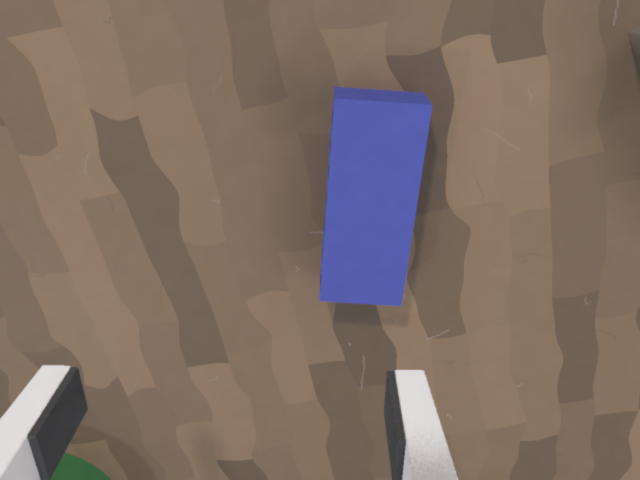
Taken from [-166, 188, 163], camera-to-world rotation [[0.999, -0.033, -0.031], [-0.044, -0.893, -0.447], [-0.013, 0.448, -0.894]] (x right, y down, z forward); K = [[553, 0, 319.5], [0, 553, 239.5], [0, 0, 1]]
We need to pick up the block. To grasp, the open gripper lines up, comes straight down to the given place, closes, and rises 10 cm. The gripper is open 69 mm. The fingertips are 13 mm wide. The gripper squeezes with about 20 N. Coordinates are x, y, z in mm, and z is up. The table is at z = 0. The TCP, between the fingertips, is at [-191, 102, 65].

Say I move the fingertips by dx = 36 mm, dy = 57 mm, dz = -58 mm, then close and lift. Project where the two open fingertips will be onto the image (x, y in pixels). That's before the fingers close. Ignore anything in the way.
[248, 80] and [500, 82]

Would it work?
Yes

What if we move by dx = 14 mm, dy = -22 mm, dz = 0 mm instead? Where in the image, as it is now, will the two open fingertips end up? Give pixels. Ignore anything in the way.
[159, 456] and [439, 460]
